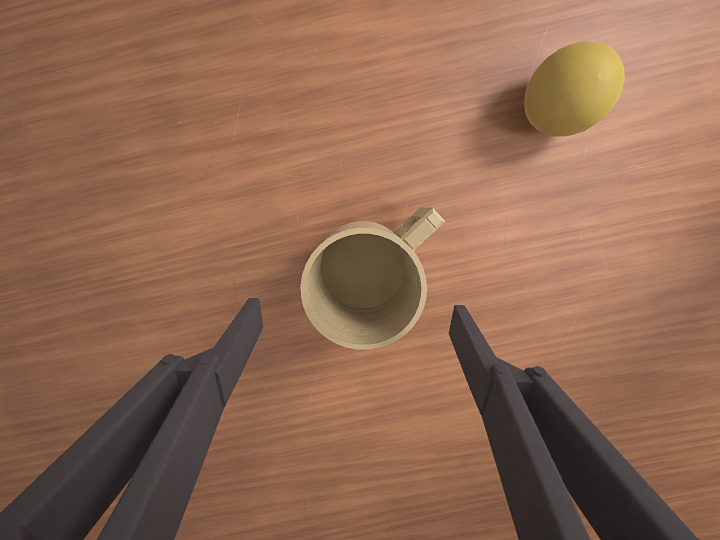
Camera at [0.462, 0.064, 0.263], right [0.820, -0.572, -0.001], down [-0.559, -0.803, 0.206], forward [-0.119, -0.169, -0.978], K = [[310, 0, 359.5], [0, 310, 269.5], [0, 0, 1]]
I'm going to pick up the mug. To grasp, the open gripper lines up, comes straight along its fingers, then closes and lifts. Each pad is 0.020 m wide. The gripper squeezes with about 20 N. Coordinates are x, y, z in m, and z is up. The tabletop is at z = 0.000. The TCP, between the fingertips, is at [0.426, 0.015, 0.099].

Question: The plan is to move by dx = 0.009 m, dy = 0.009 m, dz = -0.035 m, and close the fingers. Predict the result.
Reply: It's held firmly, and lifts cleanly.

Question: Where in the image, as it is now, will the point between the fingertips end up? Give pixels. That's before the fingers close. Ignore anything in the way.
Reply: [360, 280]

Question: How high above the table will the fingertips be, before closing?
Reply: 0.064 m
